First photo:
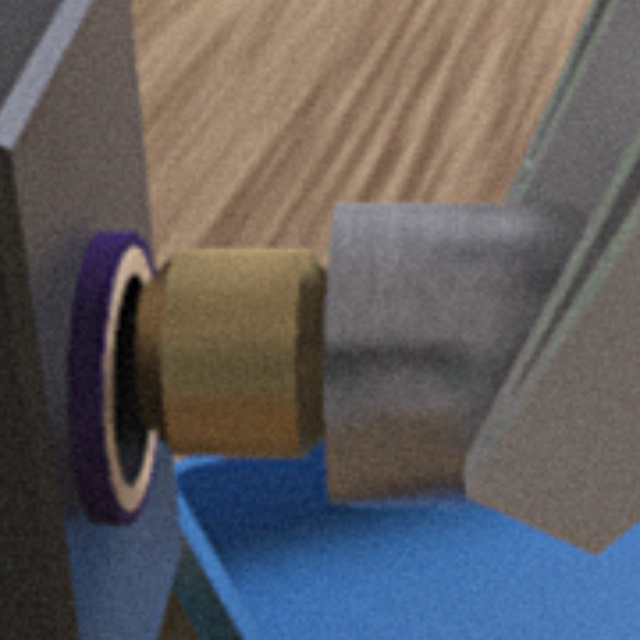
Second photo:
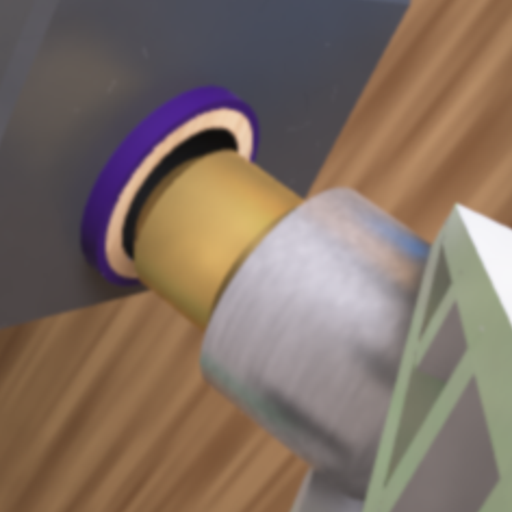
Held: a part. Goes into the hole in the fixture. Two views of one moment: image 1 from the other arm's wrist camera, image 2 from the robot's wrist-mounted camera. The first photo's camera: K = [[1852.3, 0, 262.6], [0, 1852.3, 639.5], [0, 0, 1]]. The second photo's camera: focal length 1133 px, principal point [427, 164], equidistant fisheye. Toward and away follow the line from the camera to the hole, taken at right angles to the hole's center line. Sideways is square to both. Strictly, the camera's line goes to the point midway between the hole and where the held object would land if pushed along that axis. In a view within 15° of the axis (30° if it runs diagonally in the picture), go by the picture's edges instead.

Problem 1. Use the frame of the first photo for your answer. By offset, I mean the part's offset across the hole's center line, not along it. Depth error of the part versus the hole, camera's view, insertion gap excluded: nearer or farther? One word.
nearer

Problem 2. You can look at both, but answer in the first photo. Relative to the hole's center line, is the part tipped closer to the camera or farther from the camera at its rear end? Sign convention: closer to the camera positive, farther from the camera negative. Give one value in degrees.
-1

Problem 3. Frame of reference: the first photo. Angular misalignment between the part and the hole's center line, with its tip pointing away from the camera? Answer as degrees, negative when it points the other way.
-1

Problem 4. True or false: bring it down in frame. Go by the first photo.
True

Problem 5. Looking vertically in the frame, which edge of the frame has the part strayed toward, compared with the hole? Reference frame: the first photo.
The top edge
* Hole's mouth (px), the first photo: [133, 380]
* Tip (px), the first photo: [148, 353]
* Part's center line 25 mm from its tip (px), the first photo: [487, 357]
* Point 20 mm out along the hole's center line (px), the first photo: [399, 388]
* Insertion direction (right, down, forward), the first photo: [-0.99, -0.05, 0.13]
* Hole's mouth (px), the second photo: [181, 195]
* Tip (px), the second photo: [176, 206]
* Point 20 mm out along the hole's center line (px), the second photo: [334, 318]
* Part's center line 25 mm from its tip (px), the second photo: [379, 361]
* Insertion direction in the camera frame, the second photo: [-0.77, -0.55, 0.32]
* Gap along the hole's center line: 1 mm
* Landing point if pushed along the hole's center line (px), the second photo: [166, 198]
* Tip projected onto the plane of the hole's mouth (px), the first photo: [130, 353]

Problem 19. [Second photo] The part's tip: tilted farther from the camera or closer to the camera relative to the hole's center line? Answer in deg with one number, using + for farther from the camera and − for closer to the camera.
1

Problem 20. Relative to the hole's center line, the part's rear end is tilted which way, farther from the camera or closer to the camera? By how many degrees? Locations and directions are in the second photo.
Closer, 1°
